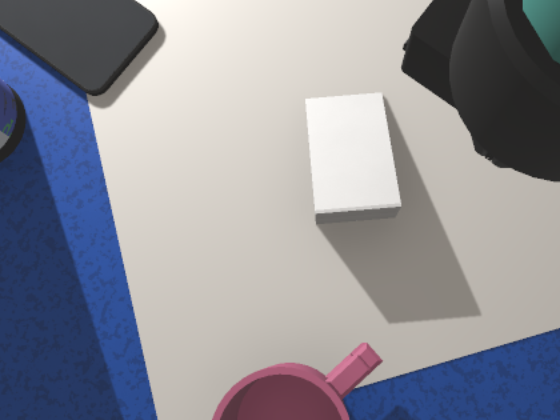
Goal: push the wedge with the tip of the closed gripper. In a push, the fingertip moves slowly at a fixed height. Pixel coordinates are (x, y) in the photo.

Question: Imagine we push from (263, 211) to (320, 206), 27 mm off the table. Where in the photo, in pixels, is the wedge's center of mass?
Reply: (351, 170)

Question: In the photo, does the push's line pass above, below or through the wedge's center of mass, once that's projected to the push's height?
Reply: Below it

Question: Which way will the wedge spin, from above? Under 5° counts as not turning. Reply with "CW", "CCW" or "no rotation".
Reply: CCW
